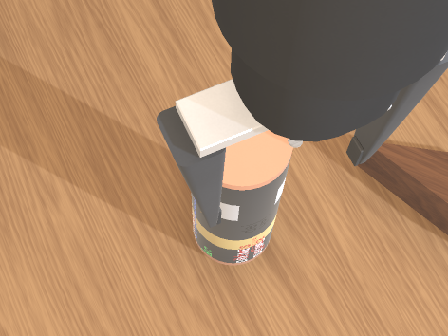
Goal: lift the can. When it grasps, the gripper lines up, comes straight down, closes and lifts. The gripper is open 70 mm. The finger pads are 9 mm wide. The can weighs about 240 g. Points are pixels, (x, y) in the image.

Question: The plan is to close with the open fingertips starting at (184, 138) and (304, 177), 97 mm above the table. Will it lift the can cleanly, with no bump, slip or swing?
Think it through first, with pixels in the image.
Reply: Way in: clear.
The fingers overlap it by 37 mm from their tips.
Width at the pads: 52 mm
Once gripped, the pads press on it about 5° from head-on.
Weight: about 240 g
Center of mass: (236, 189), 7 mm horizontally from the middle of where it's gripped
The pads can hold that.
Answer: Yes.
